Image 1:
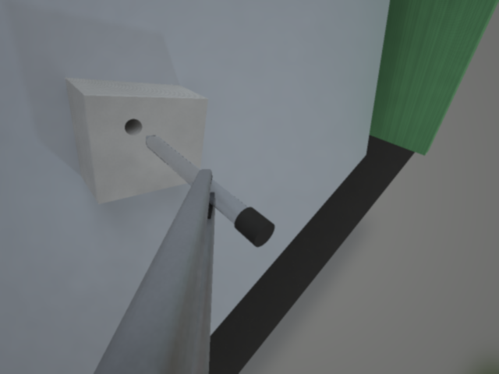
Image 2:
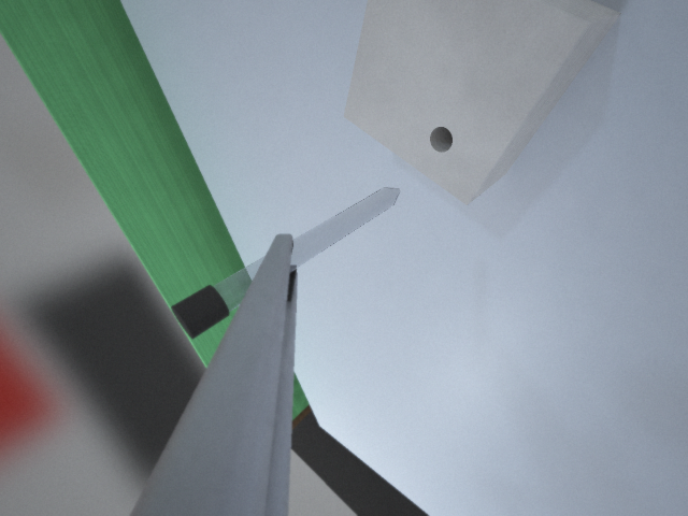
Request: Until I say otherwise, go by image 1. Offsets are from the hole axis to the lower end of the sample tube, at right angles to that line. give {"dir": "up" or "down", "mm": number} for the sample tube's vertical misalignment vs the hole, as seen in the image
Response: {"dir": "up", "mm": 9.1}
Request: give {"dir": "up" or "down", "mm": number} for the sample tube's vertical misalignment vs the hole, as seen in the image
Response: {"dir": "up", "mm": 9.1}
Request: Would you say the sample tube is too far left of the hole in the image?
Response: Yes
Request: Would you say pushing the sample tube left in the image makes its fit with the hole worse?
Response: Yes
